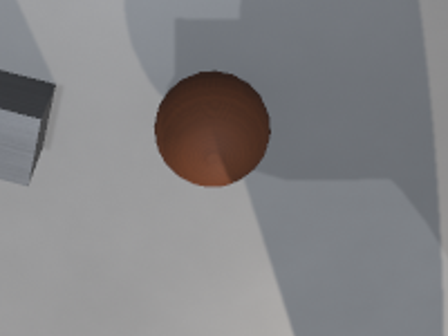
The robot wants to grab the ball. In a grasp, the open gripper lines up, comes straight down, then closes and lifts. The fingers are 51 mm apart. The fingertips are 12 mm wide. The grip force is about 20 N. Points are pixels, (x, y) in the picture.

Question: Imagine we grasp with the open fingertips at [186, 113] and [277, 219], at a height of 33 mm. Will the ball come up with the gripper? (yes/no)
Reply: no
